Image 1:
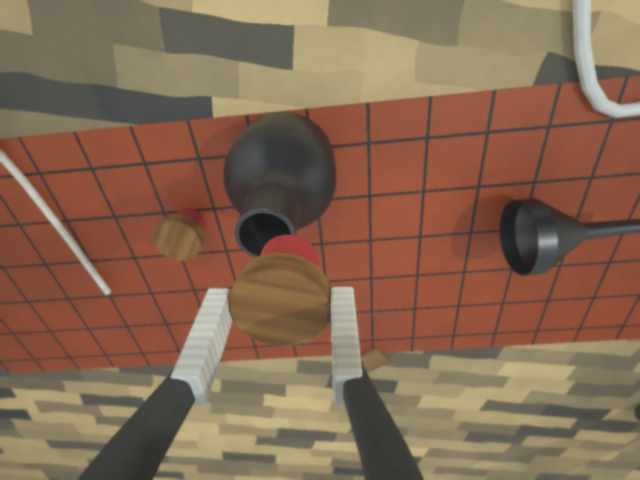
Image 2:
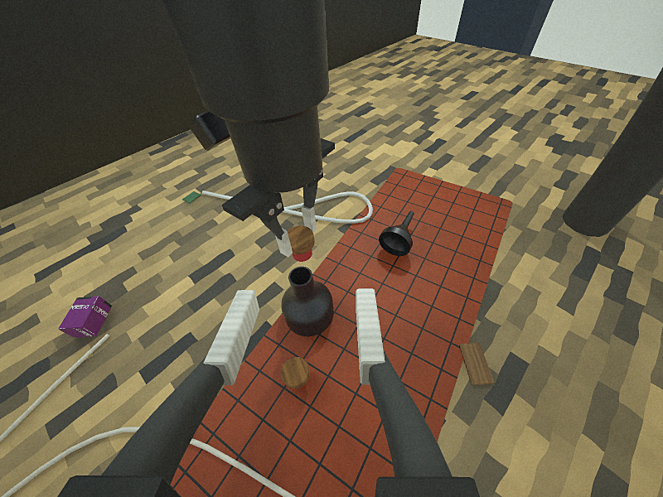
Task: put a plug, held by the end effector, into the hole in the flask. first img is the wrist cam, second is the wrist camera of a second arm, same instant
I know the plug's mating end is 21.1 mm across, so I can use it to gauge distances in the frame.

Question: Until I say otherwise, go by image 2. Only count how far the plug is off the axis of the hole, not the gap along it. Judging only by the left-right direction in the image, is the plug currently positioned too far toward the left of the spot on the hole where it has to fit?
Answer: No
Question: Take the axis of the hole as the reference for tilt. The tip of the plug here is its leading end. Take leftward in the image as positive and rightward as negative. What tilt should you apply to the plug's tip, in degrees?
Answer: 2°
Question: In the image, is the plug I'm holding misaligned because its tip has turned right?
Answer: Yes
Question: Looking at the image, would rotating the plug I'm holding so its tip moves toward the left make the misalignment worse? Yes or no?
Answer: No
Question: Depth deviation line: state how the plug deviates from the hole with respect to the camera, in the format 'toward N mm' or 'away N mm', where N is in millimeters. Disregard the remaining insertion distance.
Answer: away 10.7 mm
